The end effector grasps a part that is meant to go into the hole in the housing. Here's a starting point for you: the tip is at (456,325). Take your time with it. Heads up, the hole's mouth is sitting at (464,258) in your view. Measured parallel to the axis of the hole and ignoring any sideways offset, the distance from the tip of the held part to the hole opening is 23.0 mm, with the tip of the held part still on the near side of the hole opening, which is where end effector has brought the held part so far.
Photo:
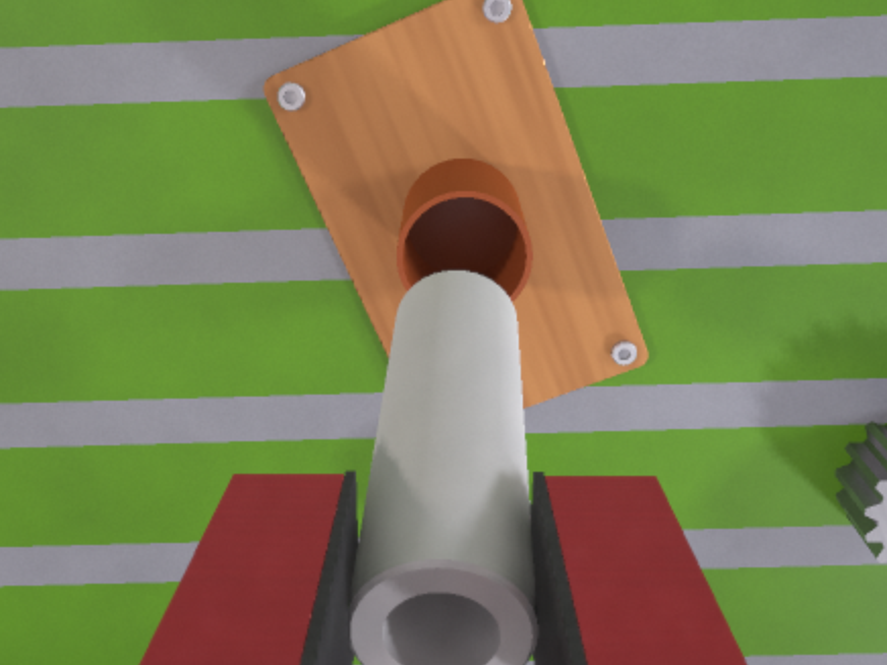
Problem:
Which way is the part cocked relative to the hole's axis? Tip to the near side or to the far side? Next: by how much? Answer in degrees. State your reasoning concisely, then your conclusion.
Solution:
If it were straight, the part would be seen about 21° from end-on
It's seen about 29° from end-on
Its rear end leans 29 - 21 = 8° to the far side, so its tip points to the near side
Final answer: near side, 8°
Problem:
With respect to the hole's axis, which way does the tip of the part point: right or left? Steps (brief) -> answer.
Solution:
Tip at (456,325)
50 mm back along its center line: (447,505)
If it were straight, that would be at (460,464)
The difference has a component of 14.6 px left
At about 7.63 px/mm, that's 14.6 / 7.63 = 1.9 mm
Its rear end leans asin(1.9 / 50) = 2° that way, so its tip points right
Final answer: right
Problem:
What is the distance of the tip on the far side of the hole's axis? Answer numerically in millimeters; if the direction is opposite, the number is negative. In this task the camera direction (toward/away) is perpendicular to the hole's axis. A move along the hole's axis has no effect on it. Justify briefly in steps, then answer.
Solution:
Tip at (456,325), hole at (464,258)
Gap along the axis ≈ 23.0 mm
Pushed straight in, it lands at (455,284)
Its miss has a component of 25.6 px to the far side
Scale that way ≈ 4.79 px/mm
Offset = 25.6 / 4.79 = 5.3 mm
Final answer: 5.3
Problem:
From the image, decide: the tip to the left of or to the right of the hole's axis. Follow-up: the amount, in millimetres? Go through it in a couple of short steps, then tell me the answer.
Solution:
Tip at (456,325), hole at (464,258)
Gap along the axis ≈ 23.0 mm
Pushed straight in, it lands at (455,284)
Its miss has a component of 10.2 px left
Scale that way ≈ 5.02 px/mm
Offset = 10.2 / 5.02 = 2.0 mm
Final answer: left, 2.0 mm
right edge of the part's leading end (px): (517,324)
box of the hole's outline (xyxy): [402, 197, 526, 316]
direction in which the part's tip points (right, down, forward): [0.04, -0.50, 0.87]
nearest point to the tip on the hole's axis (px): (466,296)
